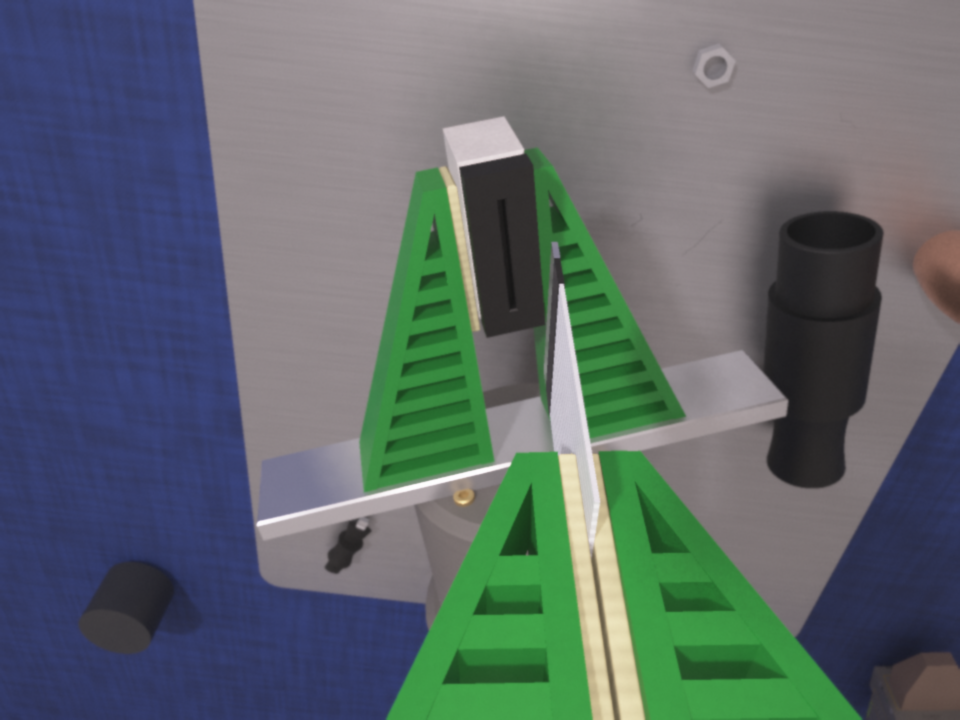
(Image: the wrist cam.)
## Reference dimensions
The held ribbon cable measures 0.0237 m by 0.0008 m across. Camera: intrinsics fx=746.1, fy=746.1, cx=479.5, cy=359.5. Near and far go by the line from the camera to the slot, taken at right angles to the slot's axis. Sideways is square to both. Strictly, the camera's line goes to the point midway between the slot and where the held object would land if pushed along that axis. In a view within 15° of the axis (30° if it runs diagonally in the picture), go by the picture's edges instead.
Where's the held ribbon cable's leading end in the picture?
[550, 310]
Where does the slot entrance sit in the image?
[508, 258]
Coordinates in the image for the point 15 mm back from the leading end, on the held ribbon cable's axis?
[559, 379]
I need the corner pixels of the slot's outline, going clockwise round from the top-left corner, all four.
[498, 201], [505, 200], [516, 309], [510, 310]
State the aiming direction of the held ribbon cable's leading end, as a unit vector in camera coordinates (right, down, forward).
[-0.01, -0.65, 0.76]
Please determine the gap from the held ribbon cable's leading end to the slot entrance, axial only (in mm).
30
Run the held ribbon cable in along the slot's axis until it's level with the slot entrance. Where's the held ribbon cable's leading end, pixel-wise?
[504, 215]
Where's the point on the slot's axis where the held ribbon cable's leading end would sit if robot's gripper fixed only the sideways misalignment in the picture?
[552, 357]
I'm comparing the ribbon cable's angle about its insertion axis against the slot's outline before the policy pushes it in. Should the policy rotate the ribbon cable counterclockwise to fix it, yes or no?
Yes.
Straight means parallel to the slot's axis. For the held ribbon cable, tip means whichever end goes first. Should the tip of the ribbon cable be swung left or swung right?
It should be swung left.
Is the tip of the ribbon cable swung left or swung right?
It's swung right.
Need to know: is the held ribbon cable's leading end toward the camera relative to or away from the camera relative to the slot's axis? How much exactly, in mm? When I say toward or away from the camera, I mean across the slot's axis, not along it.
9 mm toward
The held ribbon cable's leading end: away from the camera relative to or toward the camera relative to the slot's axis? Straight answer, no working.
toward
